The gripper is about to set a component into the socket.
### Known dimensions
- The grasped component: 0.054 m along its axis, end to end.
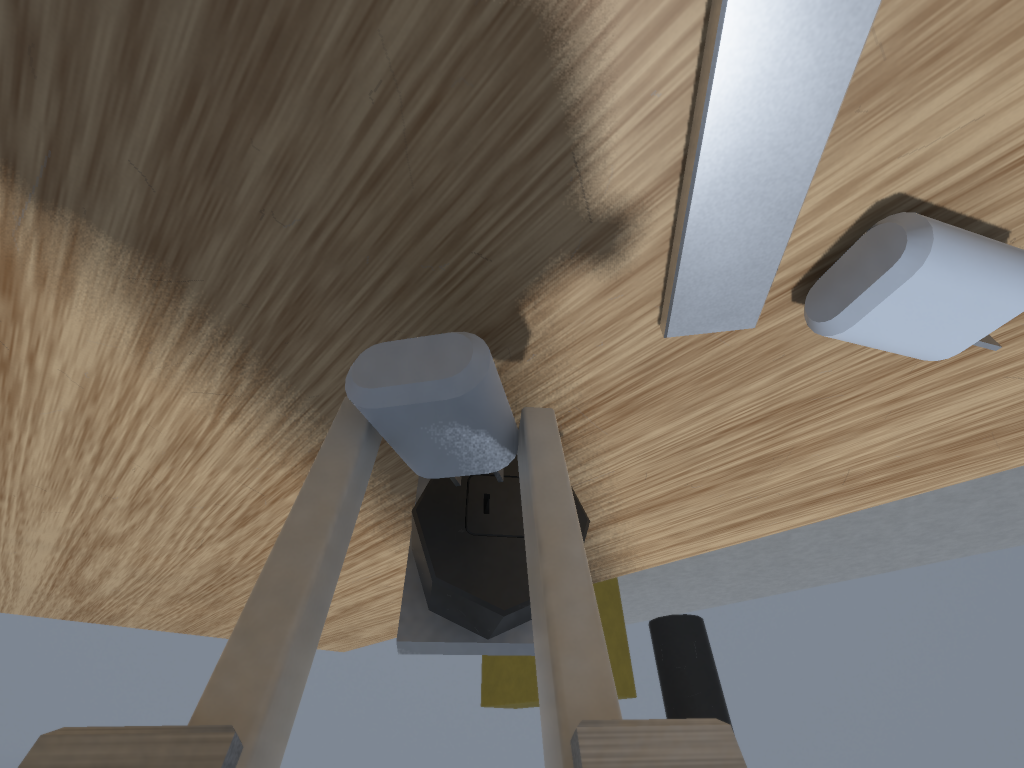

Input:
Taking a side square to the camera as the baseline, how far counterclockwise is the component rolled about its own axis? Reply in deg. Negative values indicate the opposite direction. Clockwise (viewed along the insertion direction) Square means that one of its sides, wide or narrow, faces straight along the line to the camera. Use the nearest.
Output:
-30
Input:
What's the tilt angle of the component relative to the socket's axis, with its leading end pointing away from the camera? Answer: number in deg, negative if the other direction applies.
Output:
10
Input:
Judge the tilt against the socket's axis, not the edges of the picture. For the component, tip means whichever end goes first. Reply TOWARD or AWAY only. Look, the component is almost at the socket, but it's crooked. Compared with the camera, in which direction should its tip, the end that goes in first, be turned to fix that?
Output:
TOWARD
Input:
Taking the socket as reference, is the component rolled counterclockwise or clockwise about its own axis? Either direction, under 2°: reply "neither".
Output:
neither
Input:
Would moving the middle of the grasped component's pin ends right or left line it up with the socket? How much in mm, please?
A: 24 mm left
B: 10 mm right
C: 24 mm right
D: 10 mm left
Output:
B
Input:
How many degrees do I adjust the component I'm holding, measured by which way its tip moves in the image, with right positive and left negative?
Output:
-19°
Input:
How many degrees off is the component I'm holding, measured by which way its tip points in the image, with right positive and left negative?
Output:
19°
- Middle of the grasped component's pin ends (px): [480, 474]
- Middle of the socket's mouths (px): [506, 504]
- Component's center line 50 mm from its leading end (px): [419, 372]
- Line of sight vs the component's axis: 28°
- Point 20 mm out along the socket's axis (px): [518, 474]
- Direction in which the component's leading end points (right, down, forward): [0.19, 0.58, 0.79]
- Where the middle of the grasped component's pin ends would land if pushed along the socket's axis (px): [475, 494]
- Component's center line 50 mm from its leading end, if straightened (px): [508, 358]
